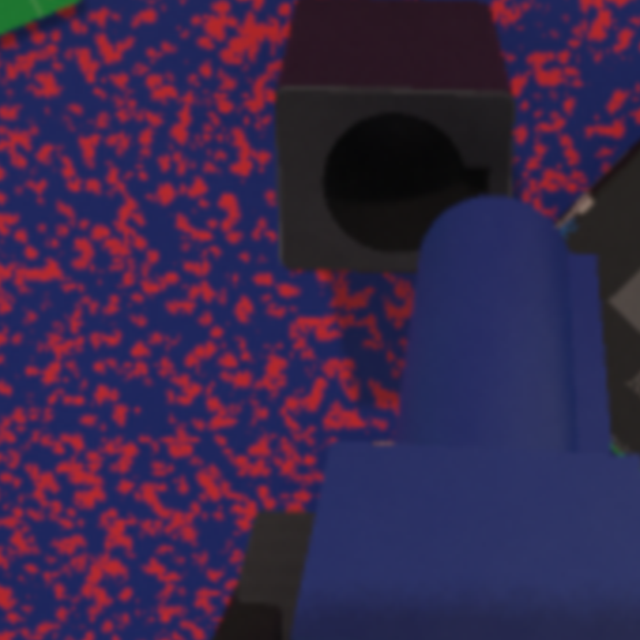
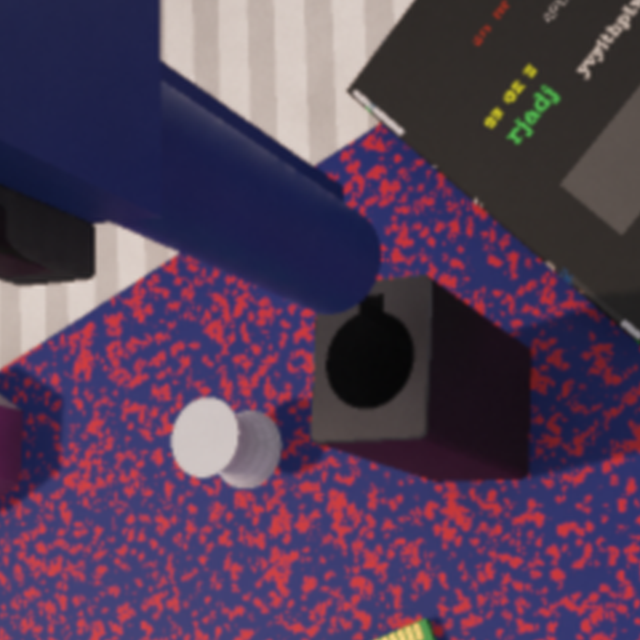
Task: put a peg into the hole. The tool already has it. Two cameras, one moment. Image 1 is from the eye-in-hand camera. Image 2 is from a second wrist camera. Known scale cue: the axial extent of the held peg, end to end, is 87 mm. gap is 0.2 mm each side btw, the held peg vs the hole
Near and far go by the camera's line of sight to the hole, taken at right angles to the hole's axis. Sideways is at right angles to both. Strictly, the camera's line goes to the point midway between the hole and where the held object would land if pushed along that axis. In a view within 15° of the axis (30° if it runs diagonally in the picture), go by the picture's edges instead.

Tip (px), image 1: [494, 264]
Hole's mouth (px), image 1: [395, 184]
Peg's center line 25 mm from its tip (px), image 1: [489, 366]
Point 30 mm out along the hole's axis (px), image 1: [396, 275]
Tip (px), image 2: [335, 261]
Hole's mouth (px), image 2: [369, 359]
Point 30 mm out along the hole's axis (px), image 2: [271, 310]
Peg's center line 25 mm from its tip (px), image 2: [250, 215]
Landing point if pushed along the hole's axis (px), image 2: [387, 294]
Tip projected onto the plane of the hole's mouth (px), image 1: [486, 211]
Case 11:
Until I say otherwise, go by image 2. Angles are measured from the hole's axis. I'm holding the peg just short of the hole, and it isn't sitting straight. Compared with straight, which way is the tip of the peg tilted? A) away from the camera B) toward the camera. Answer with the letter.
A
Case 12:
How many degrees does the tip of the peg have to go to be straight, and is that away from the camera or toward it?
5°, toward the camera
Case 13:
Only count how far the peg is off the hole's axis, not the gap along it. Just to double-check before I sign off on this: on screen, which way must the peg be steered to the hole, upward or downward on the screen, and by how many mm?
Downward, 11.3 mm
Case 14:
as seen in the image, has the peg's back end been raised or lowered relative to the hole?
it's been lowered.
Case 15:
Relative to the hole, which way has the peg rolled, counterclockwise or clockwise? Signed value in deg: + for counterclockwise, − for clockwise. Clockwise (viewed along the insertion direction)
0
